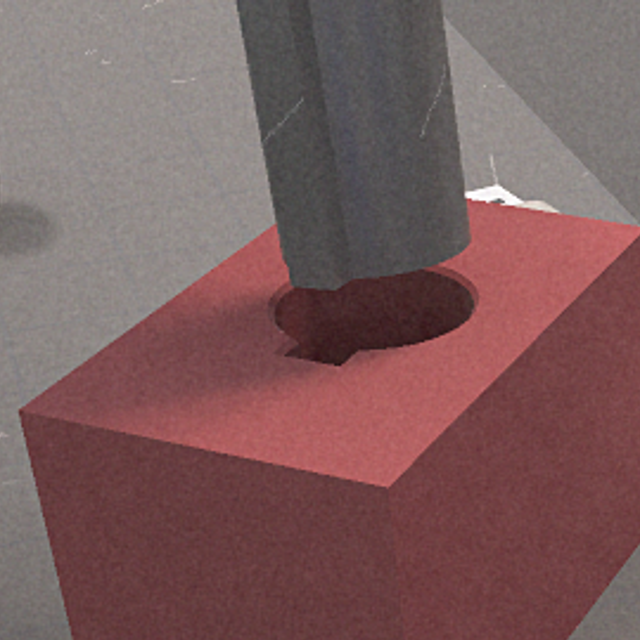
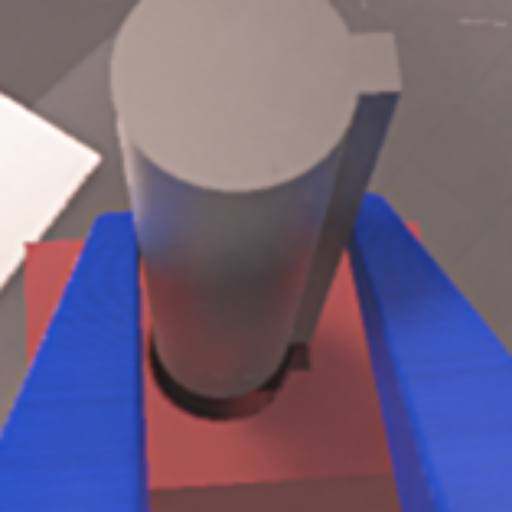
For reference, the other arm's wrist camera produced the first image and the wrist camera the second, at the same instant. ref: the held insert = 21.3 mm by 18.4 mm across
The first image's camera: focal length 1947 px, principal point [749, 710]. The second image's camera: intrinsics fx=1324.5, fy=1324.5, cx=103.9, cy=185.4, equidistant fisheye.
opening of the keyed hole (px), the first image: [374, 302]
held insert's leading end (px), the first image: [377, 246]
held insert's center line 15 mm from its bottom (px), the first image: [353, 90]
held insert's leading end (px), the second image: [221, 331]
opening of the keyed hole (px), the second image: [218, 352]
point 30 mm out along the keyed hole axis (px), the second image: [236, 278]
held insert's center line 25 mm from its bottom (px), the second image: [223, 287]
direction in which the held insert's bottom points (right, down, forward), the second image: [0.07, 0.32, 0.94]
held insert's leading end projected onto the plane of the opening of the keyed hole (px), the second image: [218, 345]
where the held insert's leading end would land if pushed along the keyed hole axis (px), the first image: [383, 304]
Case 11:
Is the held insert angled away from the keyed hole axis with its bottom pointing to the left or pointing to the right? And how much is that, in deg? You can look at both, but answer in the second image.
2 degrees right
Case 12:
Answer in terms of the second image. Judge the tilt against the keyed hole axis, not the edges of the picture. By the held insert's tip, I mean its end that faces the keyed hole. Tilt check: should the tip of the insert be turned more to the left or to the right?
left
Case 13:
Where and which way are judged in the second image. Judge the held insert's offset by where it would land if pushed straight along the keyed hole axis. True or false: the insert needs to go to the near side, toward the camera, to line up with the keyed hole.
True
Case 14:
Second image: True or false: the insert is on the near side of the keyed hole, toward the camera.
False
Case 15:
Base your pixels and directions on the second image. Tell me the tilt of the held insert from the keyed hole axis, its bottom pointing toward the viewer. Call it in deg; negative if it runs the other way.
-6
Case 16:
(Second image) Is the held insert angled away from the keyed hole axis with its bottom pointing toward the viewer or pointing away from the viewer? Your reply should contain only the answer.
away
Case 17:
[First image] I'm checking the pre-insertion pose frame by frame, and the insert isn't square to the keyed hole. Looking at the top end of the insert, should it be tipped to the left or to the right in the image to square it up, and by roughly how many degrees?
To the right, about 3°
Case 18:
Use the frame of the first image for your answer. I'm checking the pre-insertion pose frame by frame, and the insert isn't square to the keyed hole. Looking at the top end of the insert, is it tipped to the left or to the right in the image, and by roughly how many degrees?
To the left, about 3°
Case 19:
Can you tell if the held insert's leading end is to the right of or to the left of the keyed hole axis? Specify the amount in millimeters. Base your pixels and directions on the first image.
1 mm right
